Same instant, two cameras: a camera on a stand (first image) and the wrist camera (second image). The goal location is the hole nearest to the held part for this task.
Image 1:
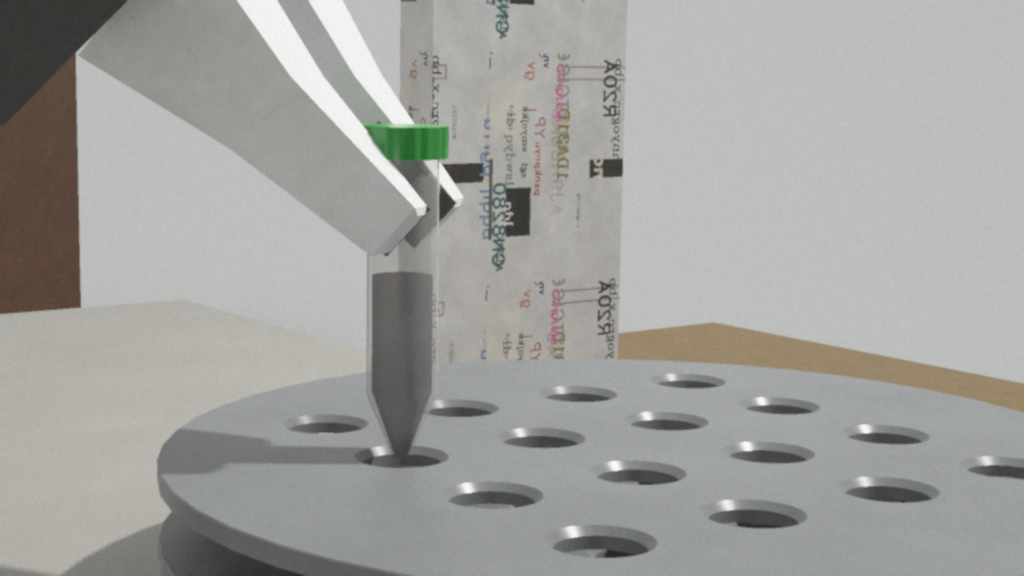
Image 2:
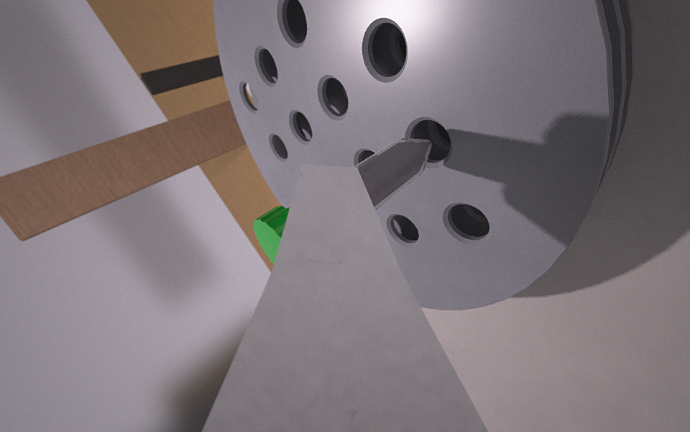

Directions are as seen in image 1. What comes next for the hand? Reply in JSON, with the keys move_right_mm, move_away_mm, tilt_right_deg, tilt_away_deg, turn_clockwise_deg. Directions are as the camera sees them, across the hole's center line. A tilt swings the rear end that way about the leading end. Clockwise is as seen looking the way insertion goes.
{"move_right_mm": 0.1, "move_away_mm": -0.2, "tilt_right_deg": 0, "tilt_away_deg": 0, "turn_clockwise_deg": 0}
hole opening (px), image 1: (401, 456)
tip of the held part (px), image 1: (401, 455)
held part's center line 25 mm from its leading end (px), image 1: (401, 365)
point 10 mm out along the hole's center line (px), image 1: (401, 420)
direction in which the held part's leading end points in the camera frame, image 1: [-0.02, 0.99, 0.15]
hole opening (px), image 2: (427, 143)
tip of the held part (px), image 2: (427, 144)
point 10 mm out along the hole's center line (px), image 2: (415, 151)
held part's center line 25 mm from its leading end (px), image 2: (396, 165)
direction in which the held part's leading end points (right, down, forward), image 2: [0.69, -0.51, 0.52]
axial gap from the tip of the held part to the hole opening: 0.2 mm
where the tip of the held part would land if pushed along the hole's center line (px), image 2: (427, 144)
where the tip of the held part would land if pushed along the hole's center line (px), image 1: (401, 456)
